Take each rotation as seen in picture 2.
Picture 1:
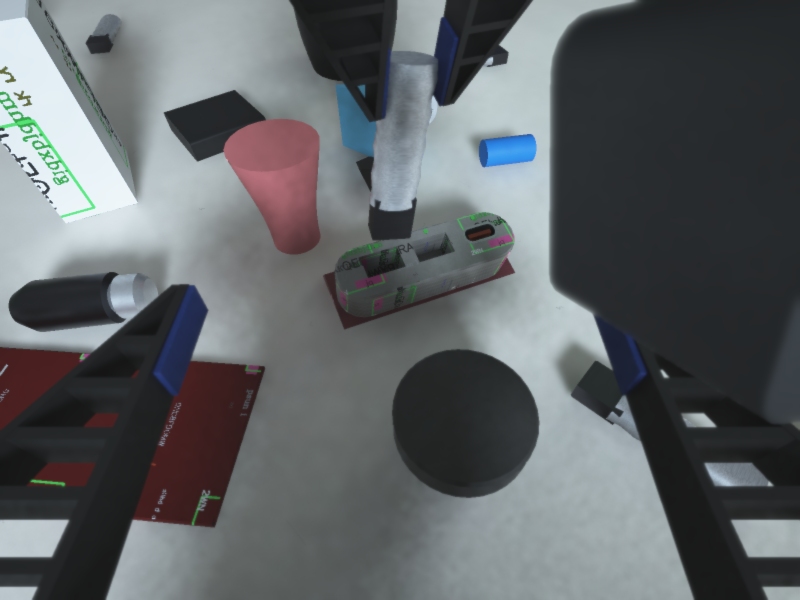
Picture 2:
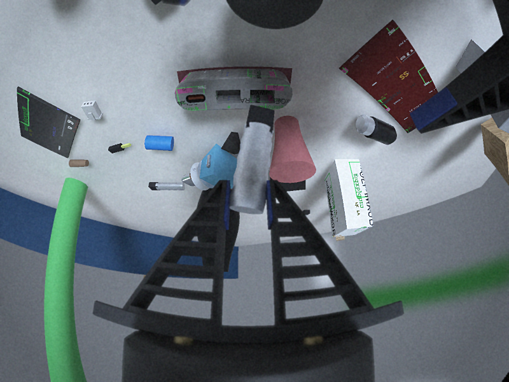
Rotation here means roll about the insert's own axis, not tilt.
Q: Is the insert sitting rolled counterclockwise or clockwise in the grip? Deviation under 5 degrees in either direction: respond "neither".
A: Clockwise
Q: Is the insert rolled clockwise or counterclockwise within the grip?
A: Clockwise
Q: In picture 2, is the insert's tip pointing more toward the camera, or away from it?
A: Away
